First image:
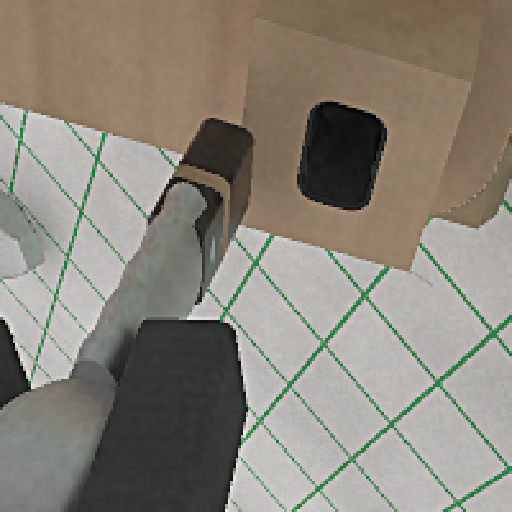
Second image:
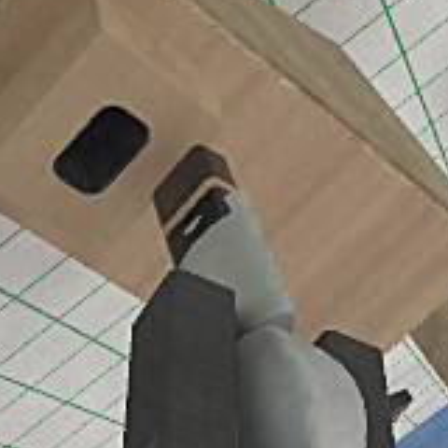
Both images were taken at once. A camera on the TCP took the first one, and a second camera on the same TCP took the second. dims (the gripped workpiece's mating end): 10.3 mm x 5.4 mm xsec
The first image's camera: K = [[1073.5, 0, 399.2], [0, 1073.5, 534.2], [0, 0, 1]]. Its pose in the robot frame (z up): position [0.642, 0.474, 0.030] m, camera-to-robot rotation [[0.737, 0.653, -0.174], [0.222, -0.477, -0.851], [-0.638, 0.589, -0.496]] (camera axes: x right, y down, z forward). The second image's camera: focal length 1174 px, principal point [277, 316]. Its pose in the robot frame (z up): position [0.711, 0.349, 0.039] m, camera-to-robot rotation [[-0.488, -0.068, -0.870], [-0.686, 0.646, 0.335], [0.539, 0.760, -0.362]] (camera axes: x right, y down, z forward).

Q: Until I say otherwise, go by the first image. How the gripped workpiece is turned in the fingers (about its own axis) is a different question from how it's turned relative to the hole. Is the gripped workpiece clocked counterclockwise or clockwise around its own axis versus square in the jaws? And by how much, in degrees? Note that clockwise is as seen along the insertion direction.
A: clockwise, 12°
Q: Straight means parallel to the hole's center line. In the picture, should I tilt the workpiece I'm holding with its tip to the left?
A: Yes
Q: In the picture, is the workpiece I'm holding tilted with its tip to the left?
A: No
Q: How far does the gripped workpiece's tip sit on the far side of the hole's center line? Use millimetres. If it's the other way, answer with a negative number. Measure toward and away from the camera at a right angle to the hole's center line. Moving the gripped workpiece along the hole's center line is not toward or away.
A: 5
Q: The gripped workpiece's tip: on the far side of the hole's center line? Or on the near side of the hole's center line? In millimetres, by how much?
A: far side, 5 mm
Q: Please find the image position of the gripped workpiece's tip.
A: [227, 162]
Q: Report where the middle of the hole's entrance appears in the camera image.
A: [340, 159]
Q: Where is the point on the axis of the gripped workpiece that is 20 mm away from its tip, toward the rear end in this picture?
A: [154, 301]
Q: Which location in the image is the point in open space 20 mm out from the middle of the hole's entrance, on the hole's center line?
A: [301, 307]
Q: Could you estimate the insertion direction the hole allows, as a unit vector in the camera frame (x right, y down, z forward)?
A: [0.15, -0.85, 0.51]
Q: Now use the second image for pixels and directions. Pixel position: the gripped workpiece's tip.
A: [188, 177]
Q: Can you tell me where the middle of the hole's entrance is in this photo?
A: [101, 151]
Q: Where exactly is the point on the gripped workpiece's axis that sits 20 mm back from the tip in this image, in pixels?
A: [224, 276]
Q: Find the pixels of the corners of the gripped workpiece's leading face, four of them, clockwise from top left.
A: [197, 141], [227, 159], [179, 212], [149, 196]
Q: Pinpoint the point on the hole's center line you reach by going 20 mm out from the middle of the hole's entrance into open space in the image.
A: [116, 240]
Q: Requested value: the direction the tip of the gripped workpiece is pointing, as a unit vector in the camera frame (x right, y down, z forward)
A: [-0.27, -0.66, 0.71]
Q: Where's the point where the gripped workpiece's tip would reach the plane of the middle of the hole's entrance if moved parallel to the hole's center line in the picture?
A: [187, 175]
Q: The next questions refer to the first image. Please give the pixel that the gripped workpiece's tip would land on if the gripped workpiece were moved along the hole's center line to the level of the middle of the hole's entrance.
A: [229, 159]
